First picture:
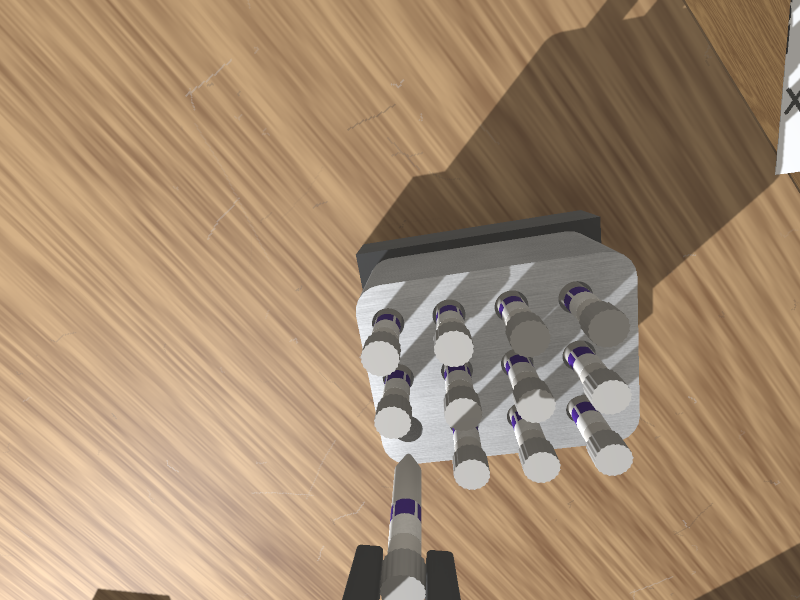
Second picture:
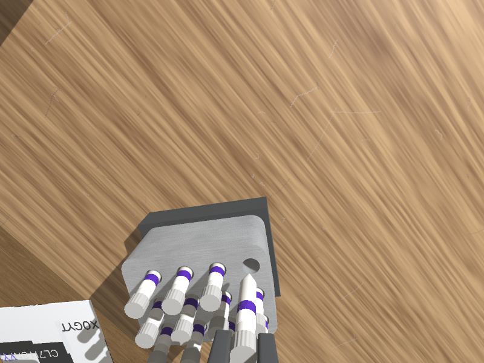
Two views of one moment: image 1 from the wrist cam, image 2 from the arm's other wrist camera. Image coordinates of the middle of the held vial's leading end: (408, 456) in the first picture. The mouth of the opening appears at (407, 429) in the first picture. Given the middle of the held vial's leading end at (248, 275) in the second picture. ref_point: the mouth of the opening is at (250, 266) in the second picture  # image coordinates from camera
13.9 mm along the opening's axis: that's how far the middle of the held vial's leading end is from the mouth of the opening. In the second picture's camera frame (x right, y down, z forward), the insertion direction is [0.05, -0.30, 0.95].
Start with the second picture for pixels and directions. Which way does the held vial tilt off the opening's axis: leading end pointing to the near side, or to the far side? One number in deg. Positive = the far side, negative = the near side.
0

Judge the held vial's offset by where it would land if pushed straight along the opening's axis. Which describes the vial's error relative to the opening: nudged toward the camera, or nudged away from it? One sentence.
It's nudged toward the camera.

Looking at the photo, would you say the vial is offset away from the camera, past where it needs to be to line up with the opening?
No
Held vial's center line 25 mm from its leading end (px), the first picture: (406, 504)
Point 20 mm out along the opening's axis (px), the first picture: (405, 459)
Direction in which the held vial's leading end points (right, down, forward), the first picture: [0.04, -0.30, 0.95]
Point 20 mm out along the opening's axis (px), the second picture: (250, 285)
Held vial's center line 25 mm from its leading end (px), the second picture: (247, 303)
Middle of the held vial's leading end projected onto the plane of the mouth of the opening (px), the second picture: (249, 262)
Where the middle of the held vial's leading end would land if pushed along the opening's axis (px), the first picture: (409, 435)
